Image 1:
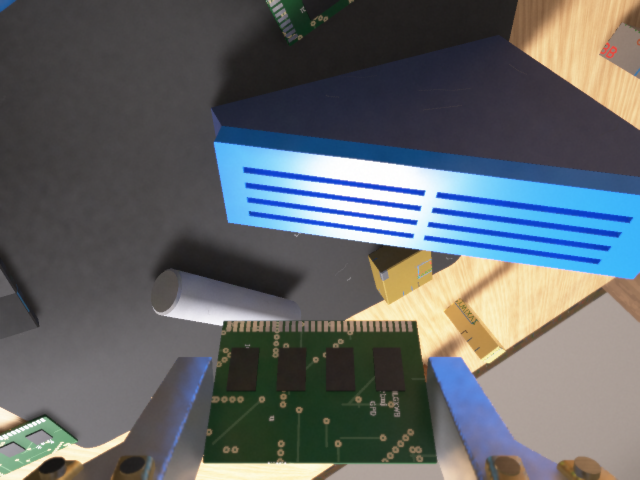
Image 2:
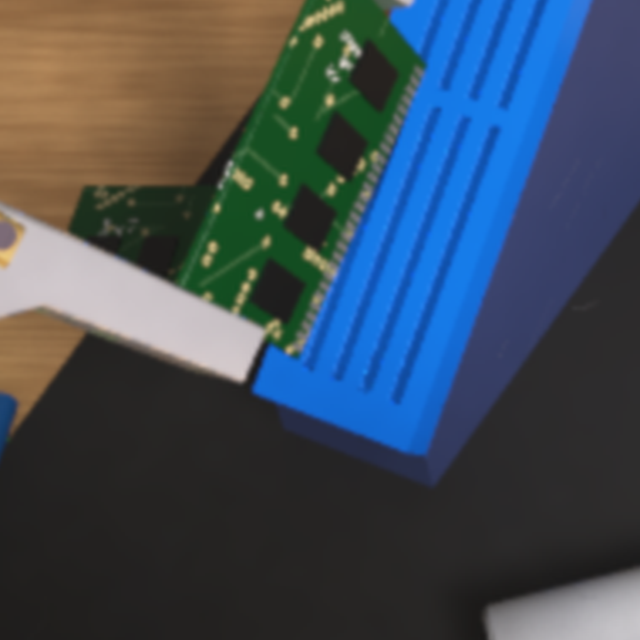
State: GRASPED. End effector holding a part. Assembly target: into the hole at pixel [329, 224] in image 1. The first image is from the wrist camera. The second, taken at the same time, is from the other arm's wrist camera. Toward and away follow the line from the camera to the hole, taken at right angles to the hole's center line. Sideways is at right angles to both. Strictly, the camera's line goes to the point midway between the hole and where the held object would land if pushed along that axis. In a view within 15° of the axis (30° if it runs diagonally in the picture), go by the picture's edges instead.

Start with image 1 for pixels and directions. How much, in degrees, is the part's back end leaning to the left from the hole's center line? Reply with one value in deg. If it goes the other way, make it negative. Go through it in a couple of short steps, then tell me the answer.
Leading end at [319, 321]
30 mm back along its center line: [319, 417]
If it were straight, that would be at [302, 415]
The difference has a component of 17.8 px to the right
At about 3.66 px/mm, that's 17.8 / 3.66 = 4.9 mm
Its back end leans asin(4.9 / 30) = 9° that way, so its leading end points to the left
=> -9
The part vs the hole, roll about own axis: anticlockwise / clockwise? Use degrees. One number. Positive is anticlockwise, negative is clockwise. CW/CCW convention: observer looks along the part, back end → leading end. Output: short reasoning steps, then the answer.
Across its leading end, its midline runs from [226, 321] to [413, 321]
Matched to the hole, that would run from [226, 320] to [412, 322]
So it's rolled about 1° anticlockwise
=> 1
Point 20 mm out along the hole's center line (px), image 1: [321, 267]
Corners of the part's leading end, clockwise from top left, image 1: [226, 320], [413, 320], [412, 322], [227, 322]
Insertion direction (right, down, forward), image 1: [0.16, -0.75, 0.64]
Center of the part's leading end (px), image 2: [361, 209]
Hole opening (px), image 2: [444, 263]
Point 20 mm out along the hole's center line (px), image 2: [402, 245]
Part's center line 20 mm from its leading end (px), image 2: [314, 167]
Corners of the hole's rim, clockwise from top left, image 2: [489, 125], [499, 128], [399, 402], [389, 398]
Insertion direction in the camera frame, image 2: [0.26, 0.11, 0.96]
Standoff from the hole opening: 40.6 mm
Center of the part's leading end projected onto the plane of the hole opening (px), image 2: [451, 250]
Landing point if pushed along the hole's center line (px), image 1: [337, 226]
